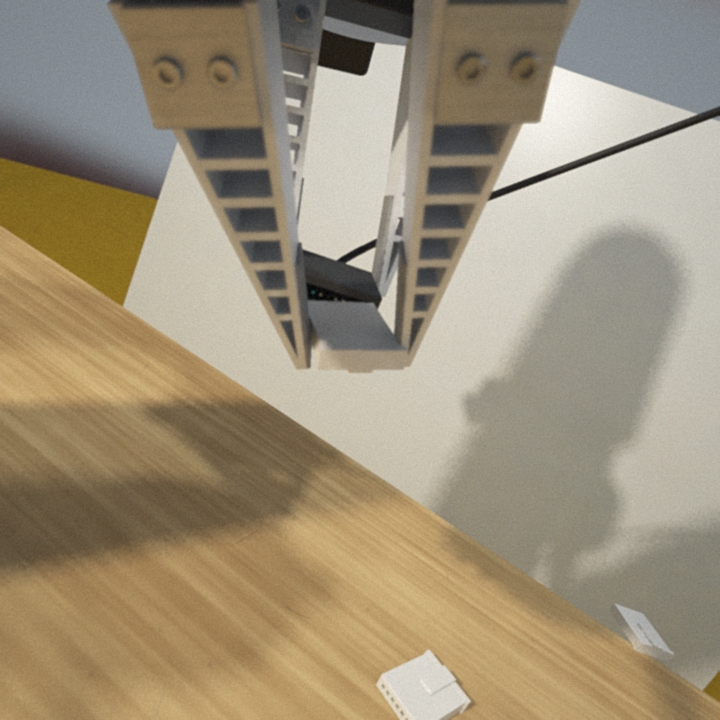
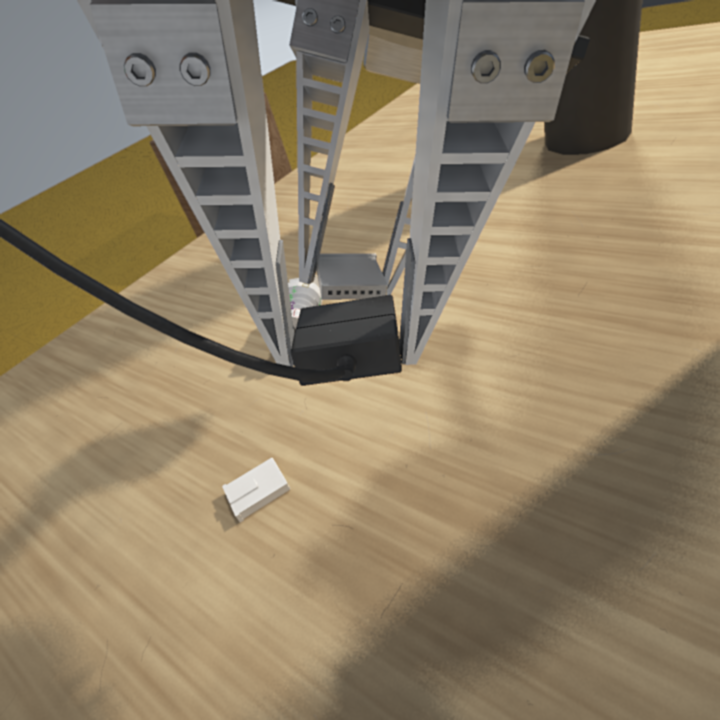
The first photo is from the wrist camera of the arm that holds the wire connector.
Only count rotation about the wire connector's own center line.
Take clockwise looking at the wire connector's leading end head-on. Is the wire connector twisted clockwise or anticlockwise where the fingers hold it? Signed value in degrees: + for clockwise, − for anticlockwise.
-10
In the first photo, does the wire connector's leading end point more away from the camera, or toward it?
away
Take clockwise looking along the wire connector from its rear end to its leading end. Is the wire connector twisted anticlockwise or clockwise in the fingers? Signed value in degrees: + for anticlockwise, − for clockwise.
-10
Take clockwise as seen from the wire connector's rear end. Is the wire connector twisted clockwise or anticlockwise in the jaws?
clockwise
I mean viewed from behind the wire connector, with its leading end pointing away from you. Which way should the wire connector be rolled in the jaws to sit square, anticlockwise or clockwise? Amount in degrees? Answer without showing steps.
10° anticlockwise
